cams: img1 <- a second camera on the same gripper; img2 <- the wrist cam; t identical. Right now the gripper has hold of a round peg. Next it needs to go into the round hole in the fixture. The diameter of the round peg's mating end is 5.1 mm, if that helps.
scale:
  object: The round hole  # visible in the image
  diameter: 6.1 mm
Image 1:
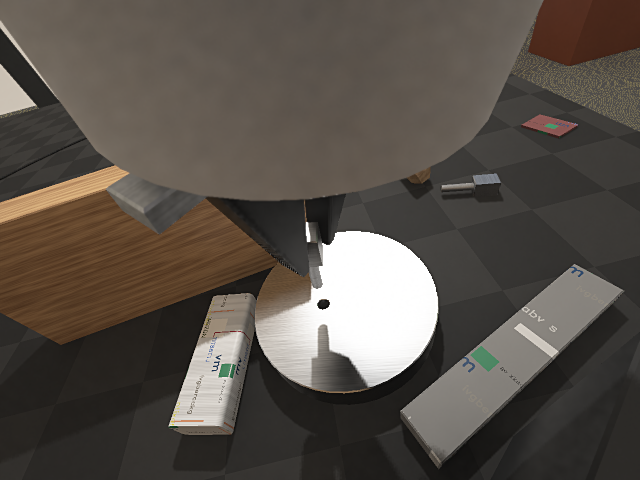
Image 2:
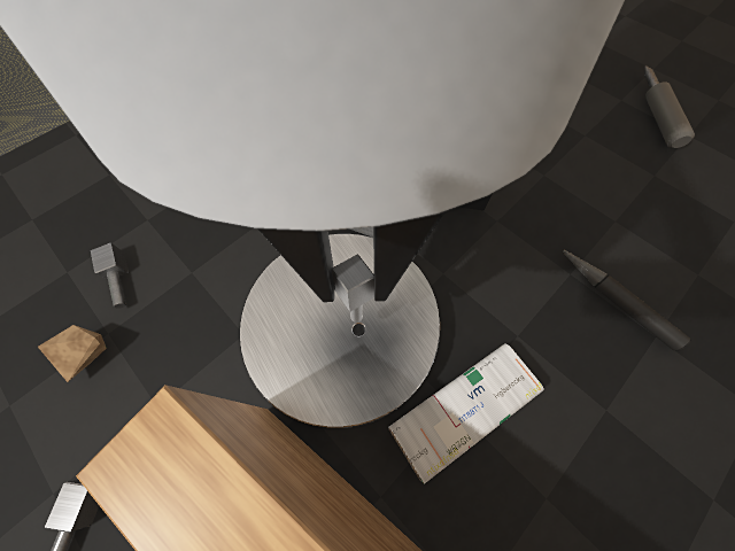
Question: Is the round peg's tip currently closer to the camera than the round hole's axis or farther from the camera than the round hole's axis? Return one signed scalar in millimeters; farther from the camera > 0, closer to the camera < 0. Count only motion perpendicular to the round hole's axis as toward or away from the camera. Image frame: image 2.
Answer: +0.5

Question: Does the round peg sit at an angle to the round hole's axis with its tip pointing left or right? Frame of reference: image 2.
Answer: Left

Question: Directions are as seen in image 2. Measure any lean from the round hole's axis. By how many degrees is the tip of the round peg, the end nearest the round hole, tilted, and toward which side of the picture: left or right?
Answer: 2° to the left

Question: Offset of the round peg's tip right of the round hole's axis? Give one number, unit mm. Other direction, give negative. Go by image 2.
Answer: -0.1
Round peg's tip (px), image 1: (317, 284)
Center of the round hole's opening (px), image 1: (323, 303)
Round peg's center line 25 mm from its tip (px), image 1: (308, 251)
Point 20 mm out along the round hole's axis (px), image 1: (315, 280)
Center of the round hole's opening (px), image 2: (358, 329)
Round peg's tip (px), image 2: (356, 316)
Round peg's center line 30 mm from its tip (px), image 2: (353, 282)
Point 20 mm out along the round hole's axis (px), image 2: (356, 315)
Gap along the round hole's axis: 17.2 mm
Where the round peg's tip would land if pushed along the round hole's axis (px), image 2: (358, 328)
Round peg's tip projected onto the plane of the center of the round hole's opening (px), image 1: (324, 304)

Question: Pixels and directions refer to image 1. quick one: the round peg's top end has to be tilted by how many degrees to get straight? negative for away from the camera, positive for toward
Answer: -4°

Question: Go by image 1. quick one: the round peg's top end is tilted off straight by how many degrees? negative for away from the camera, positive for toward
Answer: +4°

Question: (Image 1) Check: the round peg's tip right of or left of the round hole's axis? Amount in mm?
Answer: Right, 0.5 mm

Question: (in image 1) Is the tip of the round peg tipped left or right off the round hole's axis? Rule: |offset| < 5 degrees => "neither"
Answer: neither

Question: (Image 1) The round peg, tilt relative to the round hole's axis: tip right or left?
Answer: Left
